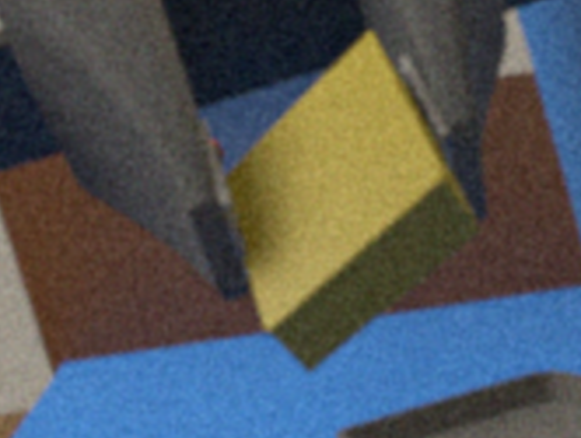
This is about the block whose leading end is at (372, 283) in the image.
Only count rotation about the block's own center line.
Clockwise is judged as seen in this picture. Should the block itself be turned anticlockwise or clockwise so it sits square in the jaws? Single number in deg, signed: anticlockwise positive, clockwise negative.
-25

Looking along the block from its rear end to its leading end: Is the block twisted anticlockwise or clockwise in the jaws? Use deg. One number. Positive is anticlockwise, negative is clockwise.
-25

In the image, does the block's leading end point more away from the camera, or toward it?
Toward

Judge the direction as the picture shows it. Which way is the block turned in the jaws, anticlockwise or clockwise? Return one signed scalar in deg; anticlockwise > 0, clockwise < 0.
25
